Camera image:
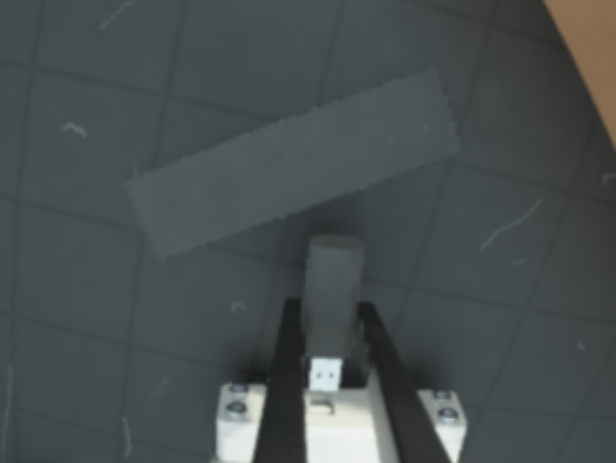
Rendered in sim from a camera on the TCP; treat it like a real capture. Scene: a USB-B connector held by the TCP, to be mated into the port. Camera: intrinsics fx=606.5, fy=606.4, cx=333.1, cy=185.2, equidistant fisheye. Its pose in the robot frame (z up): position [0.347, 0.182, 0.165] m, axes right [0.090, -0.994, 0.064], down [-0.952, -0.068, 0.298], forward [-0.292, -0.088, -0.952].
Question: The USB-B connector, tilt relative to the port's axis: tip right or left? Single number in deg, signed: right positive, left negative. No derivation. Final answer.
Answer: 0
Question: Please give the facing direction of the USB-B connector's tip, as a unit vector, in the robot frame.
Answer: [-1.00, 0.00, 0.00]
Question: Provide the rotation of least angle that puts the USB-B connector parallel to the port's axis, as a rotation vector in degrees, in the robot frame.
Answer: [0, 0, 0]
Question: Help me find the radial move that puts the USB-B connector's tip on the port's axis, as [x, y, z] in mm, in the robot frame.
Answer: [0.0, 0.1, 0.3]
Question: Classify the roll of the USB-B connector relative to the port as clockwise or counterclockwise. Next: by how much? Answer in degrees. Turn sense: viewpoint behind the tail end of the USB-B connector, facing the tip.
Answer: Can't tell exactly from this view: probably between 21° clockwise and 11° counterclockwise. A closer look or another angle would help.
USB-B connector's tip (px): (323, 383)
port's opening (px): (320, 407)
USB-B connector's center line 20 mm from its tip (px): (328, 326)
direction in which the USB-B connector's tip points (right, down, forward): [-0.09, 0.95, 0.29]
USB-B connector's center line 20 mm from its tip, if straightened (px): (329, 326)
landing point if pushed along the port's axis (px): (320, 406)
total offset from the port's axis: 0.3 mm
